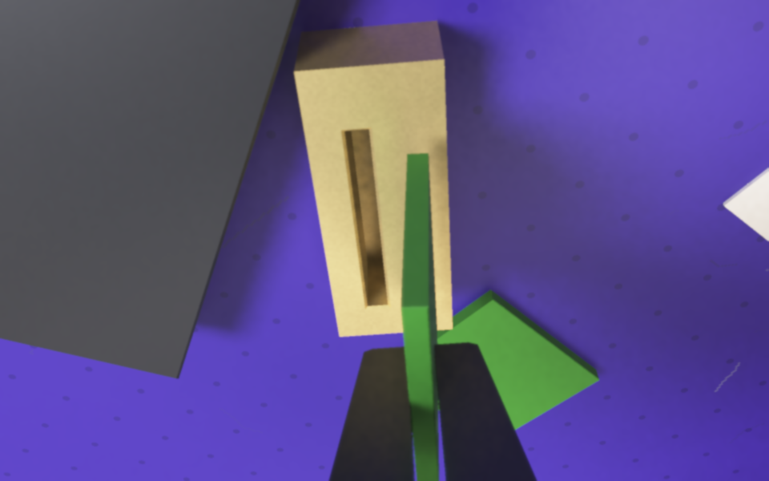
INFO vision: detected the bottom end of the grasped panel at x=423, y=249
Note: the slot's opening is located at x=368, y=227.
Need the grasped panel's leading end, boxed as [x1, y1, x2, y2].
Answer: [407, 152, 437, 328]

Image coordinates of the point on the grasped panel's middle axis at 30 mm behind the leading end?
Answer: x=422, y=374

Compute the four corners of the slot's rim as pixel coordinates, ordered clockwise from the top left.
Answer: x=344, y=132, x=369, y=130, x=388, y=306, x=367, y=308

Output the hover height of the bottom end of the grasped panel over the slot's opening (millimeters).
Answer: 7 mm

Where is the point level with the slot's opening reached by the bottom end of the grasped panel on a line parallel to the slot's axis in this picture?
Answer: x=421, y=225

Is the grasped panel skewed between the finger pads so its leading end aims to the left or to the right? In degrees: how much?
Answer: Right, 4°

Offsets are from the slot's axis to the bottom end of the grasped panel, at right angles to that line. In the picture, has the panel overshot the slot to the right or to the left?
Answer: It has overshot to the right.

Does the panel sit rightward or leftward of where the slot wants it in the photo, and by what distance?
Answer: Rightward, 10 mm

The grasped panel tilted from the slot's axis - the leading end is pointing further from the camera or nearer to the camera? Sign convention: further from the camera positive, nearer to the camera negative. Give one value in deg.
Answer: 0

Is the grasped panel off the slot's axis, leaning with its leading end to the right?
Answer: Yes

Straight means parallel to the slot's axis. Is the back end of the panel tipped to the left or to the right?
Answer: left
